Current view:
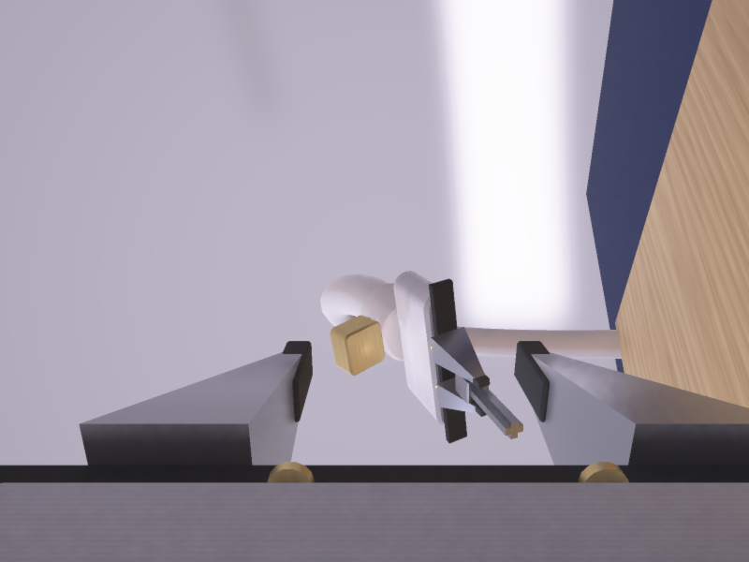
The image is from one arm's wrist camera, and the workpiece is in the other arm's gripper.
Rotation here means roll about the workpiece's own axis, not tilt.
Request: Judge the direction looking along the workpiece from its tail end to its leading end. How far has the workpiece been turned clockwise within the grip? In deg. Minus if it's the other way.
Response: -6
